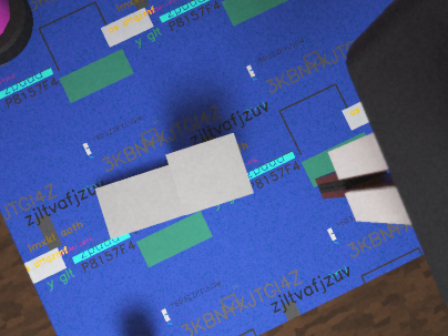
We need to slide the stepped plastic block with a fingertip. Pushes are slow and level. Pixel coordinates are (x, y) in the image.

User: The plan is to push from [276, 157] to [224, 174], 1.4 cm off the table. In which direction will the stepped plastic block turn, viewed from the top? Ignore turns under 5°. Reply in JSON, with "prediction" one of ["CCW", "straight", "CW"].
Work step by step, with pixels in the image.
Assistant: In the image, it goes mostly left.
The center of mass is at [195, 182].
The push's line passes through the center of mass.
Pushing left, through the center of mass, slides it with almost no turn.
Answer: {"prediction": "straight"}
